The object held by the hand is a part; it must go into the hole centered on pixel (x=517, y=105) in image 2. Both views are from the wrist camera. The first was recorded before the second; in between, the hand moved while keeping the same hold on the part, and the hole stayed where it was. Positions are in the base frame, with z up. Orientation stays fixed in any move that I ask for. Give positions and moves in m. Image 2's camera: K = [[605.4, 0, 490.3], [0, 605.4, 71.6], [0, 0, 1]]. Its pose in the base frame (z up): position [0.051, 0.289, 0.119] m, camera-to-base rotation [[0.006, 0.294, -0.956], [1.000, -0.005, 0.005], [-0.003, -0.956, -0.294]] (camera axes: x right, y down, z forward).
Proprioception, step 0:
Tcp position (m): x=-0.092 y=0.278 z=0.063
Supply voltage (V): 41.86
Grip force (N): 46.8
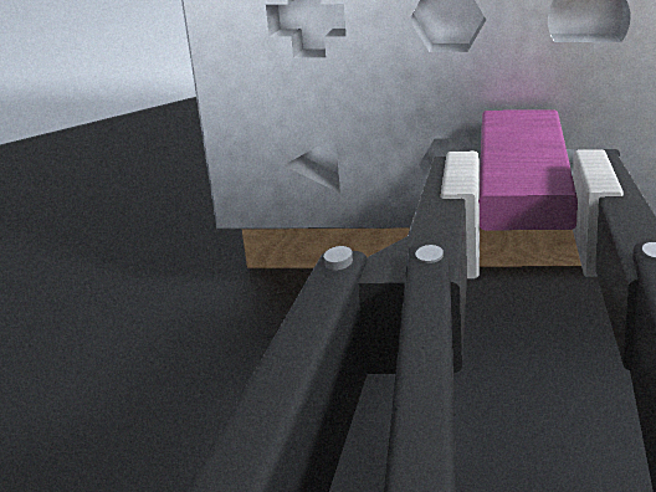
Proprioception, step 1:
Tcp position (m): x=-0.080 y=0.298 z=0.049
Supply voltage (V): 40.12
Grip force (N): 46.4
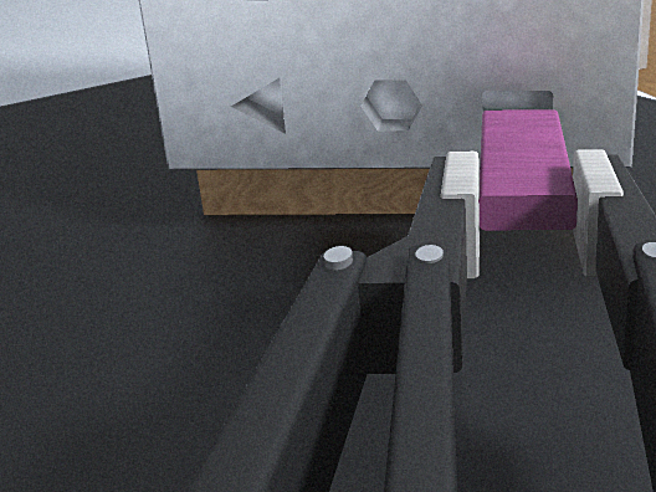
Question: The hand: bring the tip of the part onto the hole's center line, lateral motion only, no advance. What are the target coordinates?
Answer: x=-0.080 y=0.298 z=0.049
